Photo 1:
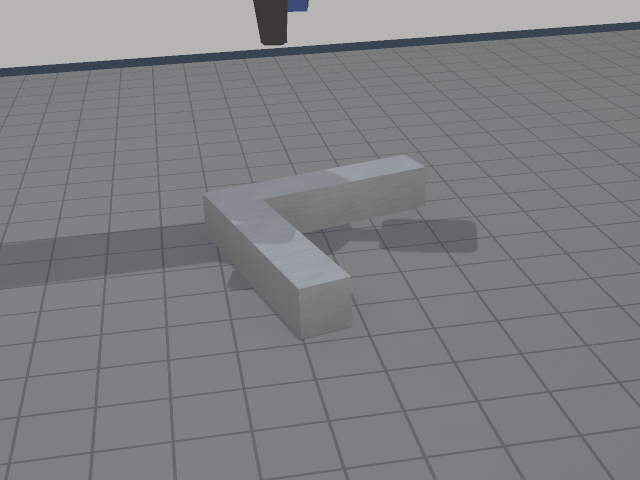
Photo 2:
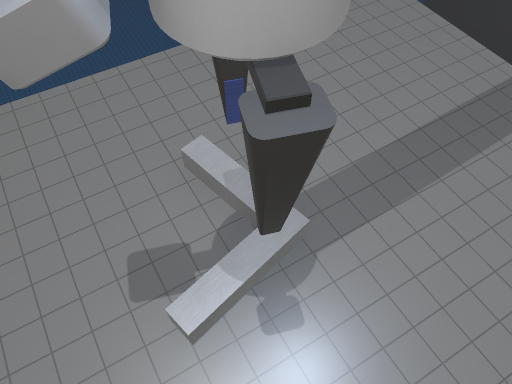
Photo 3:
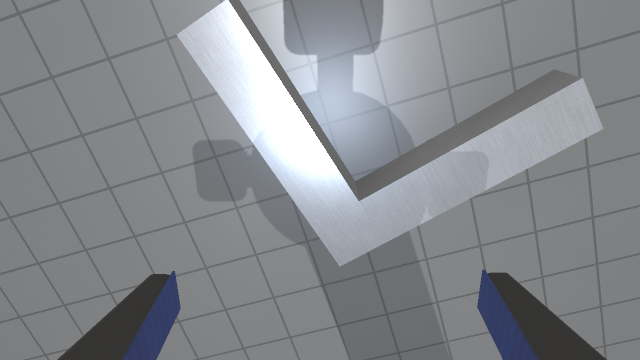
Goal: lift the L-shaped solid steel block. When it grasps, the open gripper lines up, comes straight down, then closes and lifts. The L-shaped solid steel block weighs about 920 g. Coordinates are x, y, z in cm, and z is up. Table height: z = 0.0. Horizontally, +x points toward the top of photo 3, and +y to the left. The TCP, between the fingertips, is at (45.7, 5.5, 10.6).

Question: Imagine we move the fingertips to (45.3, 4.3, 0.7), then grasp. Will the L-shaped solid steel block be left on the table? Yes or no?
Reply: Yes

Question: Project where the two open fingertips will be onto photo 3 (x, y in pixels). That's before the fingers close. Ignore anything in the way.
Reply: (271, 168) and (433, 167)
